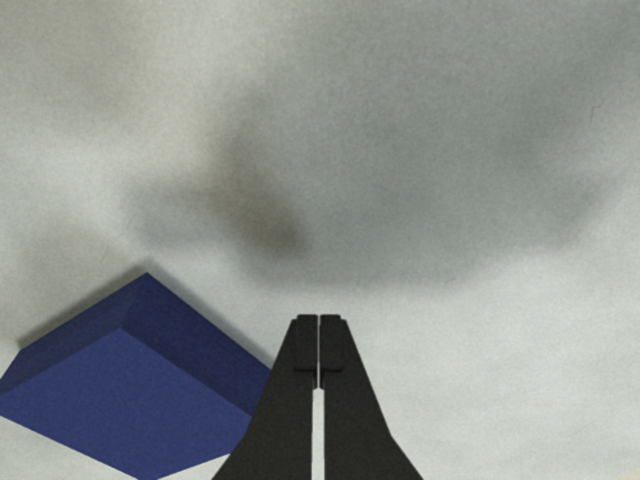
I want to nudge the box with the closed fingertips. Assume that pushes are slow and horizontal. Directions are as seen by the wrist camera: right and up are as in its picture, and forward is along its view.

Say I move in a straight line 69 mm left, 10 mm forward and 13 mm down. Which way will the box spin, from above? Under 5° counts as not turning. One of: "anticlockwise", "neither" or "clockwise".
anticlockwise

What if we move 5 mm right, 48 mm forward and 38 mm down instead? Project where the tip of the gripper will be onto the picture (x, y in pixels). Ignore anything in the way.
(333, 399)

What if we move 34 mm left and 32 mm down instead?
(192, 442)
